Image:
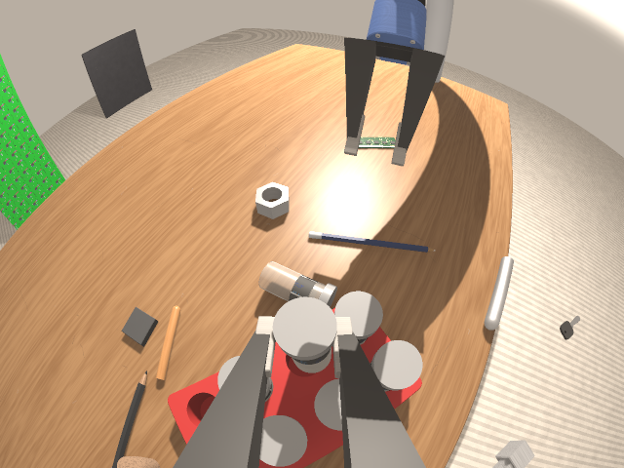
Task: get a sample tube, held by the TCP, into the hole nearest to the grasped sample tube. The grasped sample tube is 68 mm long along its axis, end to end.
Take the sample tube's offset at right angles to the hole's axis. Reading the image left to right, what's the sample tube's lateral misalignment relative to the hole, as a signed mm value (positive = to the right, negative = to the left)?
+5.8 mm
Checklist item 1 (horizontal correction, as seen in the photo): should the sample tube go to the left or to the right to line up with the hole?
Left
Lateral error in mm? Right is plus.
5.8 mm
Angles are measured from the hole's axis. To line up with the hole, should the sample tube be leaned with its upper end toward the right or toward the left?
Its upper end should be leaned toward the right.
